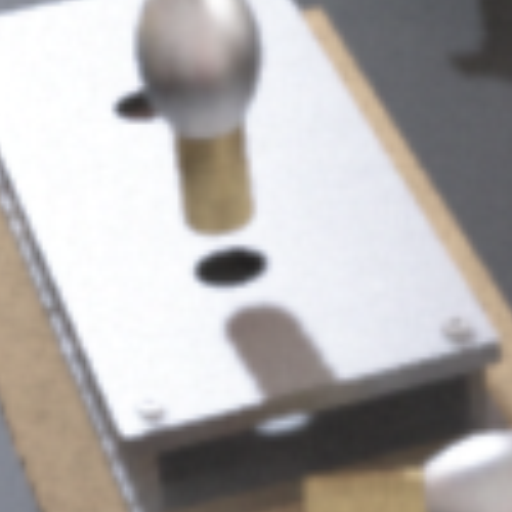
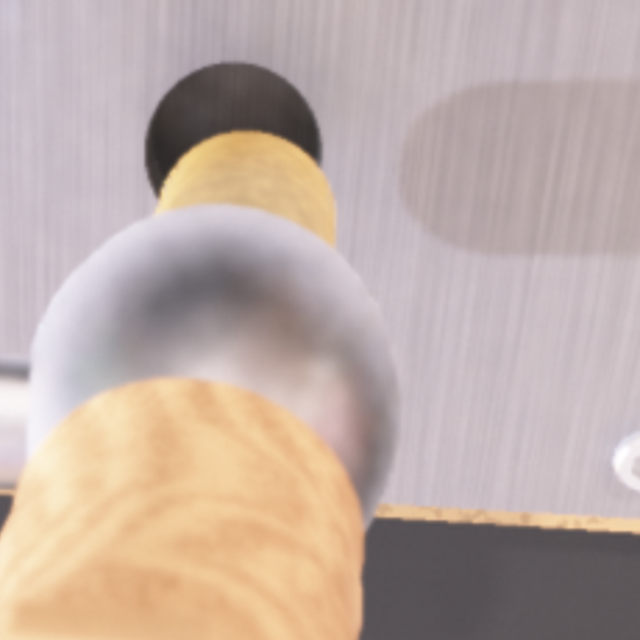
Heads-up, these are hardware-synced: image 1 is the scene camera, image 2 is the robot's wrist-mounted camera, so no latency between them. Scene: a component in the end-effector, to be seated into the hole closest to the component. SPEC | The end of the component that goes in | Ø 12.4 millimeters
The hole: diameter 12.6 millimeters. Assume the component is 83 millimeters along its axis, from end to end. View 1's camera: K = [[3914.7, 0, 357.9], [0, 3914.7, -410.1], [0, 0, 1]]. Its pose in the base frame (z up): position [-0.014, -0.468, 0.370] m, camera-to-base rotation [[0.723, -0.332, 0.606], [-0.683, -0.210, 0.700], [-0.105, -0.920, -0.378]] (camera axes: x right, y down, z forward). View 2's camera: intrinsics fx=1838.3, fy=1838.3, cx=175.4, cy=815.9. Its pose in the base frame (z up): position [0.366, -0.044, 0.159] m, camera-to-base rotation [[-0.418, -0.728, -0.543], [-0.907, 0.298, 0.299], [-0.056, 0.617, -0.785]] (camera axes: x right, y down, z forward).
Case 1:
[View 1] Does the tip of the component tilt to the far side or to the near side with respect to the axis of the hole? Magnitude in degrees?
2° to the near side

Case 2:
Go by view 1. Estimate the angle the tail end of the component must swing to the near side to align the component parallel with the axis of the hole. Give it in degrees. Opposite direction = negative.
+2

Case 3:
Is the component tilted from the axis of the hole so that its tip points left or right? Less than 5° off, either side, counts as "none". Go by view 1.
none

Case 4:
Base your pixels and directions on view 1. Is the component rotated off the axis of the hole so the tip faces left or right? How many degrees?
1° left

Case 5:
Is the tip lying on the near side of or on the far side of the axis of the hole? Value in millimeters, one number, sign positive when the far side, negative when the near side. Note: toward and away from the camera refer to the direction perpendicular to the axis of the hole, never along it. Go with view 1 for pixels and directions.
-1.5

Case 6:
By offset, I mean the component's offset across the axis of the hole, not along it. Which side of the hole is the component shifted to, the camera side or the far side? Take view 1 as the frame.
The camera side, 1.5 mm.

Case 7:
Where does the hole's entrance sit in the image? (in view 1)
(230, 267)

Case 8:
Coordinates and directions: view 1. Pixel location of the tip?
(219, 219)

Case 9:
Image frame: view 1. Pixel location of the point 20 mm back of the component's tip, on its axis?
(205, 111)

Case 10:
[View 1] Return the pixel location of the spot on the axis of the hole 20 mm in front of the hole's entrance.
(216, 163)

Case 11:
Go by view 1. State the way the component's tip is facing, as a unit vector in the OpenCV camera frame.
[0.10, 0.94, 0.34]

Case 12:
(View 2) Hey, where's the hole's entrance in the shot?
(233, 154)

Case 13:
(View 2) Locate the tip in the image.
(247, 220)

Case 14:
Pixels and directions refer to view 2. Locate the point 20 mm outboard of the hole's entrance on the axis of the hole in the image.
(223, 258)

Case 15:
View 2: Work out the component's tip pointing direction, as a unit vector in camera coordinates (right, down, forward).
[0.10, -0.60, 0.79]

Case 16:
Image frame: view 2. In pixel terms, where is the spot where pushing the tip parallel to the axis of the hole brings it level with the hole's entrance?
(250, 169)

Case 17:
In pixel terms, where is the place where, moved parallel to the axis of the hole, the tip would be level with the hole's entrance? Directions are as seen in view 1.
(226, 272)
